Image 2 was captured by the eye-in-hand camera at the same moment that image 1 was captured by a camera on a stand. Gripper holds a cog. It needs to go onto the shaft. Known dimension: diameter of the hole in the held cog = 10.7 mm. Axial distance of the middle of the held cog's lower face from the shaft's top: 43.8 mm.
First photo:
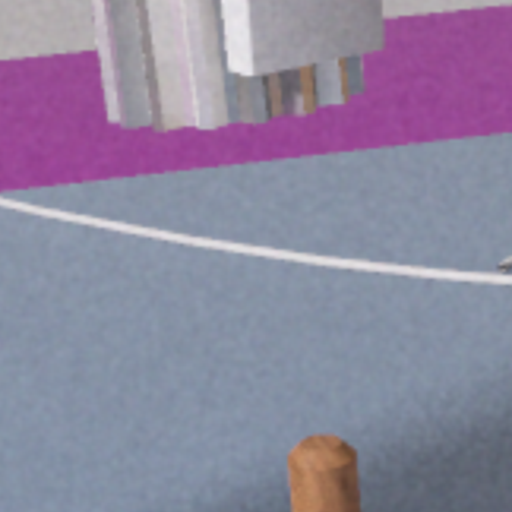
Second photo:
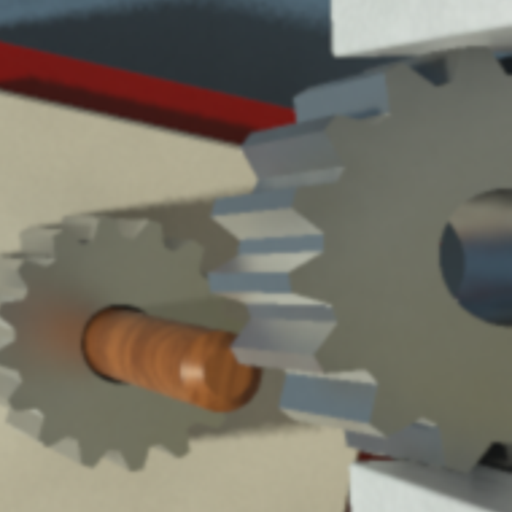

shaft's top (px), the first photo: [320, 442]
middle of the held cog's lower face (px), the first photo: [236, 101]
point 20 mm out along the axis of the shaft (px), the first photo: [309, 299]
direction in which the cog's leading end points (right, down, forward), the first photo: [0.12, 0.95, 0.29]
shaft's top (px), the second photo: [227, 373]
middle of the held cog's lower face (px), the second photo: [402, 260]
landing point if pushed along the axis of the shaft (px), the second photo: [217, 245]
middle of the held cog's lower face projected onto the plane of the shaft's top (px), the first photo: [265, 411]
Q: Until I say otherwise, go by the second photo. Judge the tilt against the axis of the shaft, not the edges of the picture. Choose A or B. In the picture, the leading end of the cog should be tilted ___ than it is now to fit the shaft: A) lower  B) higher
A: B
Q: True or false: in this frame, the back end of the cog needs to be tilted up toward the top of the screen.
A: False
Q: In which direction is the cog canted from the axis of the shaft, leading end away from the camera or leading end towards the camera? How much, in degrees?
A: away, 1.1 degrees
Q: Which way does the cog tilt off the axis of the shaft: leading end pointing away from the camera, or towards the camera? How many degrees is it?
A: away, 1.1 degrees
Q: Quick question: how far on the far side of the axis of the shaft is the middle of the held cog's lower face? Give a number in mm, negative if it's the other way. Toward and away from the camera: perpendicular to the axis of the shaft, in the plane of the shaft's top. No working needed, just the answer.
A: -3
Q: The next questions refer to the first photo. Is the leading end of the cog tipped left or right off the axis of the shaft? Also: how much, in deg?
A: right, 1.8 degrees
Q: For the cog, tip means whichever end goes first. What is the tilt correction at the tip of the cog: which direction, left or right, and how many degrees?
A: Left, 1.8°
